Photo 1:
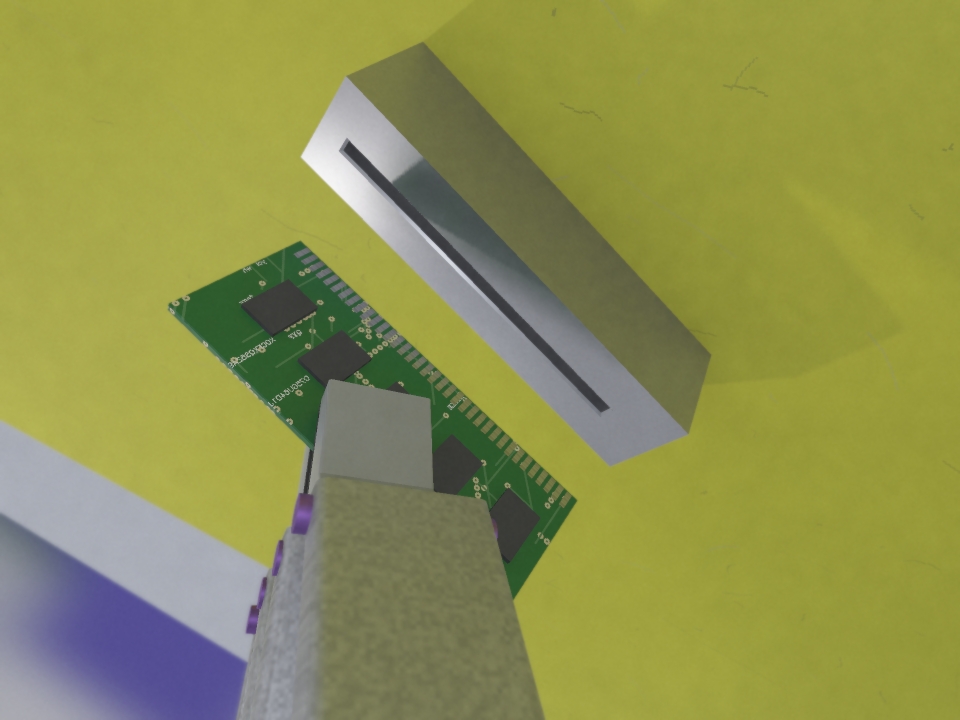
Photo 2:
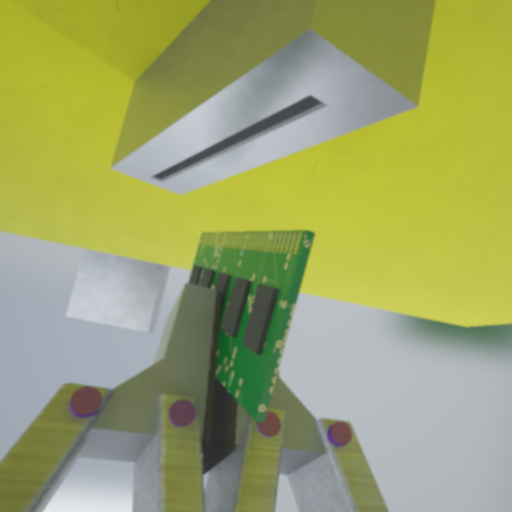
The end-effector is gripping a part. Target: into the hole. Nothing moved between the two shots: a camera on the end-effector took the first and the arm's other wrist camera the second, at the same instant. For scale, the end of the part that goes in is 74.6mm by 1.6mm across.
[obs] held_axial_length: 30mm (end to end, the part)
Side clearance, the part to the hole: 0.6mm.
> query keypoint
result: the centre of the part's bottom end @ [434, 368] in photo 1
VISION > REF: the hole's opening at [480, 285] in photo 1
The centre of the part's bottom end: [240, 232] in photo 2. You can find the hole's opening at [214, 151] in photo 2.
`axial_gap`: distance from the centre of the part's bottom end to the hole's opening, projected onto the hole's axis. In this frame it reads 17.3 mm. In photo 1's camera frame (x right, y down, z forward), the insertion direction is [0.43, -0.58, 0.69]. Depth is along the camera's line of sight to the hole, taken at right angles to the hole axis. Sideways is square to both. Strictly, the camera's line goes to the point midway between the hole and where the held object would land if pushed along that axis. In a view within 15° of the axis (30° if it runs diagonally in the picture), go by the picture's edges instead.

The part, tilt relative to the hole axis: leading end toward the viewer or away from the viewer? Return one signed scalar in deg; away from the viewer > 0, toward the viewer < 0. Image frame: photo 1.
0
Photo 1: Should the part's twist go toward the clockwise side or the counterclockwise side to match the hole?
clockwise
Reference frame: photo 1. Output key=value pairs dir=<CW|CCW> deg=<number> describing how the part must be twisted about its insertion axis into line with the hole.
dir=CW deg=11
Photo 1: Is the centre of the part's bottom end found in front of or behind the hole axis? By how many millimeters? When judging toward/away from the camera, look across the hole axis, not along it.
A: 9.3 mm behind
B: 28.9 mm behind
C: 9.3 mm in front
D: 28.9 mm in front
A
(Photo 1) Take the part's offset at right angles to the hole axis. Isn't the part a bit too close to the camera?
No
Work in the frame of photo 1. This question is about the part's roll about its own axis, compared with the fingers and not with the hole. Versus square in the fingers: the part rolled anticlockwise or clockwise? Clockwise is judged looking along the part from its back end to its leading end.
Clockwise
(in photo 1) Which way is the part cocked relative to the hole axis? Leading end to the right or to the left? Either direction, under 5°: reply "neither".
Right
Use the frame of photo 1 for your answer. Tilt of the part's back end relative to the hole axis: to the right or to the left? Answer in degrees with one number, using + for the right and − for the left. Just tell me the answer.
-8
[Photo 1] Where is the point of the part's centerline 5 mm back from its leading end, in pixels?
[419, 381]
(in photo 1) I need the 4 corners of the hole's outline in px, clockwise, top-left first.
[349, 143], [608, 408], [598, 413], [343, 152]
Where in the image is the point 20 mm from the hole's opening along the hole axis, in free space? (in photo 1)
[433, 340]
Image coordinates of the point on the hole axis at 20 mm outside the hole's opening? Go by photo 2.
[194, 233]
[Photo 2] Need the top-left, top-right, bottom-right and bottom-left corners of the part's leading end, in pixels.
[203, 231], [302, 229], [311, 232], [208, 233]
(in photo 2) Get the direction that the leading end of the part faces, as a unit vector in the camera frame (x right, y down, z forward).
[0.26, -0.96, 0.05]
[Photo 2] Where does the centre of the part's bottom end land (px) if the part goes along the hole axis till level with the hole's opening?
[256, 161]
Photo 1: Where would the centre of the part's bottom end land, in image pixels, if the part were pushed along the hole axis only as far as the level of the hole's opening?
[472, 321]
